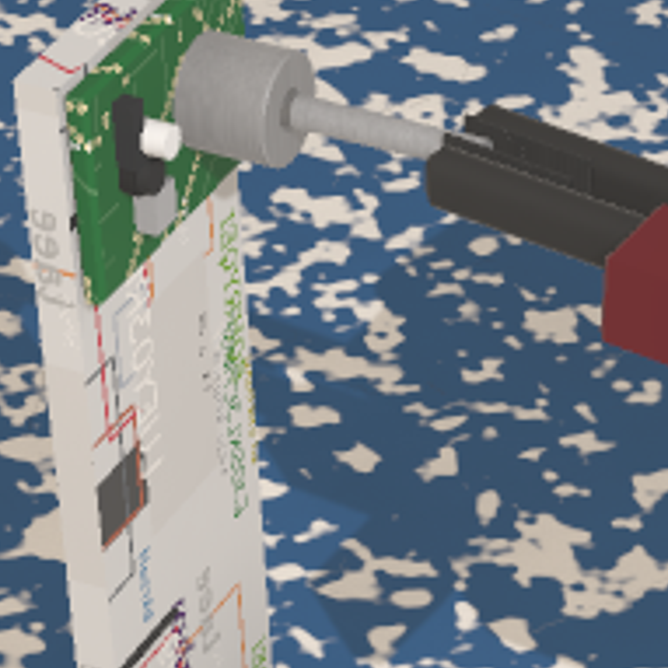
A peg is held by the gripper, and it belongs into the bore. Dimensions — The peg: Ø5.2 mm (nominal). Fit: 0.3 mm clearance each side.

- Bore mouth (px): (290,110)
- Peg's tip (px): (297,111)
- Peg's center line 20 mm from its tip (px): (414,139)
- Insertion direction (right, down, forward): [-0.92, -0.28, 0.28]
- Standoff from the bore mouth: 1.3 mm
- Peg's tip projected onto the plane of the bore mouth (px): (290,109)
